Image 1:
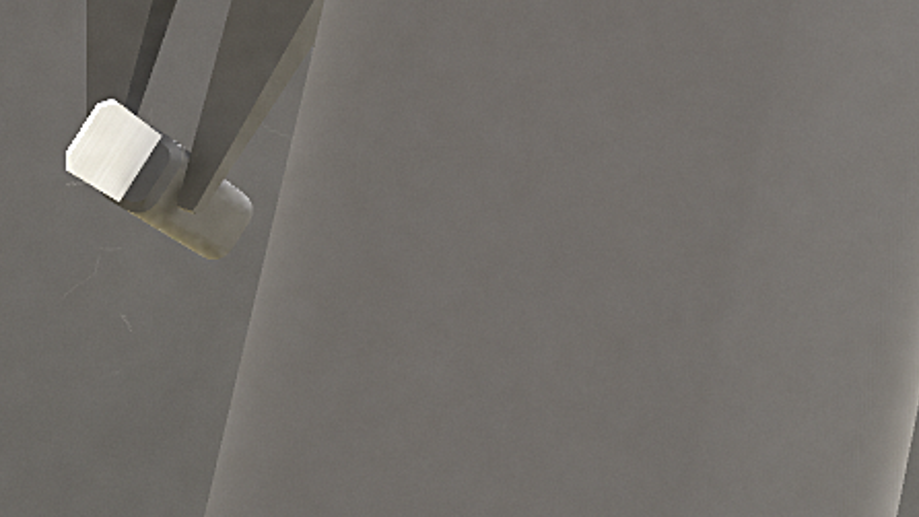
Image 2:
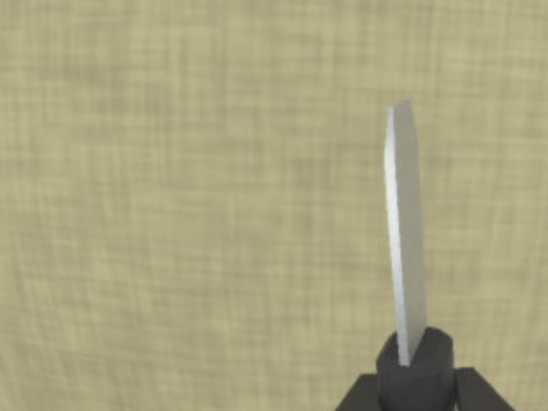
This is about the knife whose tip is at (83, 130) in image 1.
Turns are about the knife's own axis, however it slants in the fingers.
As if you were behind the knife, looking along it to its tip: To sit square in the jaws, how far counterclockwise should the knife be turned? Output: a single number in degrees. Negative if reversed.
-16

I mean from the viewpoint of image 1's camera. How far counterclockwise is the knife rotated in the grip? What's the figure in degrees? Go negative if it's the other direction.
-16

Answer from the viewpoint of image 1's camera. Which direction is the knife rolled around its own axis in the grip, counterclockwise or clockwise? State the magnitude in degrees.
16° clockwise
